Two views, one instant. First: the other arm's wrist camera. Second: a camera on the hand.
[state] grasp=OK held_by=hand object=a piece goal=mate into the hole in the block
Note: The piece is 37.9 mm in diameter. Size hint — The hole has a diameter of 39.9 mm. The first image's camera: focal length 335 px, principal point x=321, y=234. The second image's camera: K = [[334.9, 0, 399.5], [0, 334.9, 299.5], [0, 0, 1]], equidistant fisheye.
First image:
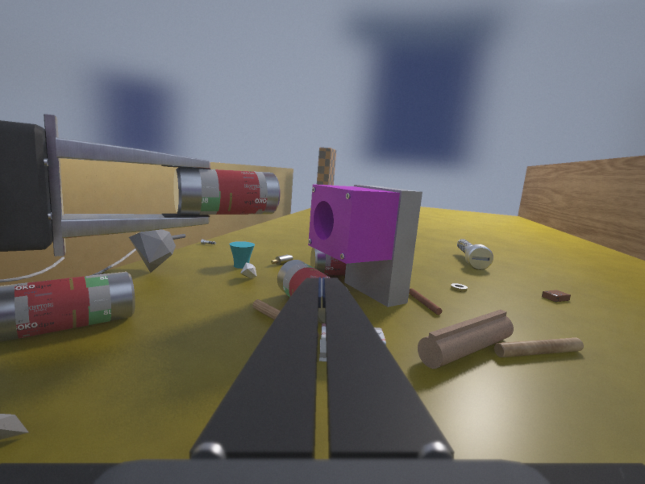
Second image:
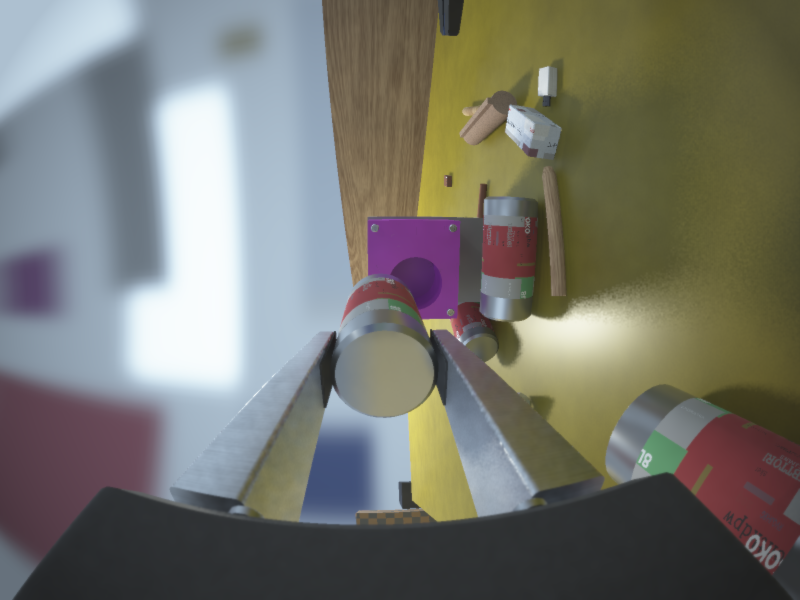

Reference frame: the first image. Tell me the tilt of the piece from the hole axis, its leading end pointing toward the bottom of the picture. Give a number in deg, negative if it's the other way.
-1
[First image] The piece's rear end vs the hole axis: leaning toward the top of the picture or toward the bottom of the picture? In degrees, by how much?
Down, 1 degree
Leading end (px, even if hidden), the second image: x=380, y=305
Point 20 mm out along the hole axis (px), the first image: x=305, y=220
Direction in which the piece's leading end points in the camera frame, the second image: [-0.07, -0.28, 0.96]
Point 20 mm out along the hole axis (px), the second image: x=418, y=290
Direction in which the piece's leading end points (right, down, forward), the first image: [0.87, -0.04, 0.49]
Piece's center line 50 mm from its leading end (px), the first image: x=217, y=192
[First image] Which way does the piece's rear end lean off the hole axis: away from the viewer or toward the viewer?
Away
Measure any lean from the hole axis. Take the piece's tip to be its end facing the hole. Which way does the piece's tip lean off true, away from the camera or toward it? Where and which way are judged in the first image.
Toward
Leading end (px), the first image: x=273, y=193
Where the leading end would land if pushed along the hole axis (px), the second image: x=380, y=284
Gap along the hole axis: 56.0 mm
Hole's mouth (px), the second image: x=415, y=283
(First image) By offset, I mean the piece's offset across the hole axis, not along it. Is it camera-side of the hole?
Yes.
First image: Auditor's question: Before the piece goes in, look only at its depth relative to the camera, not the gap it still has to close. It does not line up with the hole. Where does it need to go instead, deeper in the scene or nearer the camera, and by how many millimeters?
Deeper in the scene, 2.8 mm
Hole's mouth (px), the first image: x=323, y=220
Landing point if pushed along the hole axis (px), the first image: x=324, y=195
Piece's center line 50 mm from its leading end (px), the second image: x=382, y=339
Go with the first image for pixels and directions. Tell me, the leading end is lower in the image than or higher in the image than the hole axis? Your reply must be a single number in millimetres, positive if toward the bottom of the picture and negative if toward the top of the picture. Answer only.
-25.4
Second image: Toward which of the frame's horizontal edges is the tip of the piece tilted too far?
Toward the top edge
